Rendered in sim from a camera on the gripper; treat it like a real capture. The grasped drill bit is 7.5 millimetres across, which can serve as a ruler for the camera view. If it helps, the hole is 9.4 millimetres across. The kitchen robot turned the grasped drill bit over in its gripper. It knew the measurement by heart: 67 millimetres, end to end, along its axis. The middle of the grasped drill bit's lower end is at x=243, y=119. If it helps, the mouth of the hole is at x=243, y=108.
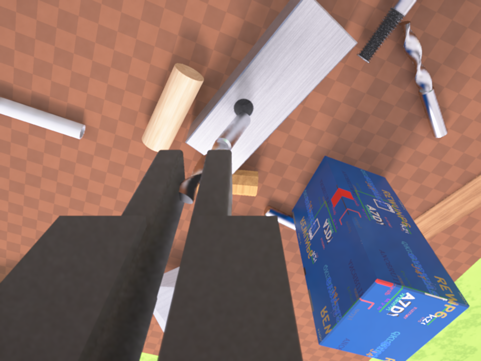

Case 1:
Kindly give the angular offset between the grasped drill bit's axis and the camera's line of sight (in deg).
28 deg
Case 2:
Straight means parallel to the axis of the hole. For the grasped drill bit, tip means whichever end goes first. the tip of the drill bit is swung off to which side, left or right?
right
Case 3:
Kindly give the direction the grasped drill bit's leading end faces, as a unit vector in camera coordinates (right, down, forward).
[0.30, -0.51, 0.80]
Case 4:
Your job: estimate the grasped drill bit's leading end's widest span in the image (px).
12 px
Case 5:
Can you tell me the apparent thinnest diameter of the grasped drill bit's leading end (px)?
11 px
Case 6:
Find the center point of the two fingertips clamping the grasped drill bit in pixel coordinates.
x=196, y=172
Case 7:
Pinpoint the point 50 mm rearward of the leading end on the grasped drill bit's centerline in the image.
x=203, y=171
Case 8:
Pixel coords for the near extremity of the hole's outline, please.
x=243, y=99
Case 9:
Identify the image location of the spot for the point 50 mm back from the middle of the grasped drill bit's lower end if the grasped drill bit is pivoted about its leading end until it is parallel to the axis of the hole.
x=244, y=174
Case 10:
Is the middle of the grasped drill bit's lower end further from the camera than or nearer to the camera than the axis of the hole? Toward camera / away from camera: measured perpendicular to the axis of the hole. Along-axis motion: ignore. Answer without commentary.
further
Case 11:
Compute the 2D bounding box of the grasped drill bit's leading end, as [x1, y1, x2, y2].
[237, 113, 249, 124]
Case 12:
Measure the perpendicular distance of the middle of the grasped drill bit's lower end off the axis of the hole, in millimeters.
4.4 mm
